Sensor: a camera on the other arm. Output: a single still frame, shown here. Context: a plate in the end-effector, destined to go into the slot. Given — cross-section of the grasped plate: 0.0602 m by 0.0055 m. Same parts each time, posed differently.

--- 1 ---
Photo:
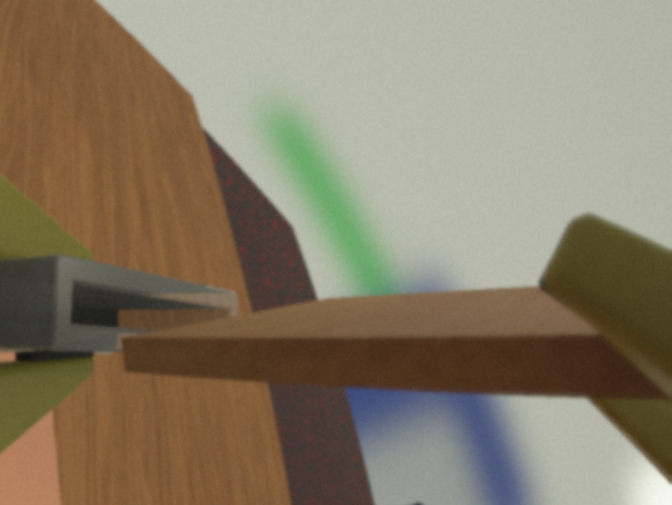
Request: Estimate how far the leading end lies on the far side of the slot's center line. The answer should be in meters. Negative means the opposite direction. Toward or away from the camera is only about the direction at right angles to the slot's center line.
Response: -0.0002
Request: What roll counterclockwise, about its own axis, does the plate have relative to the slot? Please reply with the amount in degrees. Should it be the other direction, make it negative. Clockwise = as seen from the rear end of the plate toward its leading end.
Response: 10
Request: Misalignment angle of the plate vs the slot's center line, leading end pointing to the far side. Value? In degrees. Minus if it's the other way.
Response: 18
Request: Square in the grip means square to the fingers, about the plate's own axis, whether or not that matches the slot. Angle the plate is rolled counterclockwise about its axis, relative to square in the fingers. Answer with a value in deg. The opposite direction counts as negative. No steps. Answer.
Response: 10
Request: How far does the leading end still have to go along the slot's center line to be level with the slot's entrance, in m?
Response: 0.0174 m

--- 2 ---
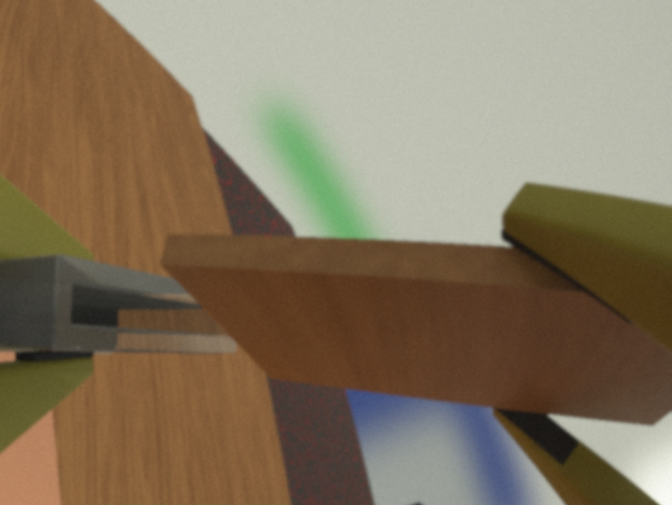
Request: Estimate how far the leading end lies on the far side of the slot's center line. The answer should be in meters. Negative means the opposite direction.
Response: 0.0025
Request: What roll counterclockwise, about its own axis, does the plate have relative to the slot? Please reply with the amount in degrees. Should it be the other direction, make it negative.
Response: -19
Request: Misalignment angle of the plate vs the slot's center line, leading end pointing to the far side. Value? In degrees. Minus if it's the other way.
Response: -1
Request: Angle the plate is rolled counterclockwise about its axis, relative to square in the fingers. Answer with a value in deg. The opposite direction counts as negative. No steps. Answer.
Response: 6
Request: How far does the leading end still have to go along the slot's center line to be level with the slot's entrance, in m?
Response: 0.0127 m
